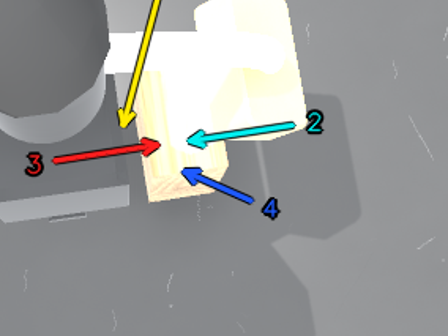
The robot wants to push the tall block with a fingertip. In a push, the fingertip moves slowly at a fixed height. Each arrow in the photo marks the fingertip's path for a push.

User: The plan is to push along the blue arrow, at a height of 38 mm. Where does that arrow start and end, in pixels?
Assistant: From [250, 200] to [185, 171]

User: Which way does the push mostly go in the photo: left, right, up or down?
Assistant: left

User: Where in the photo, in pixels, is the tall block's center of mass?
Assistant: [176, 131]

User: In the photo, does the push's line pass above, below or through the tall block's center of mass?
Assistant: Below it

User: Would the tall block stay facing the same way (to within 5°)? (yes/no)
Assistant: no
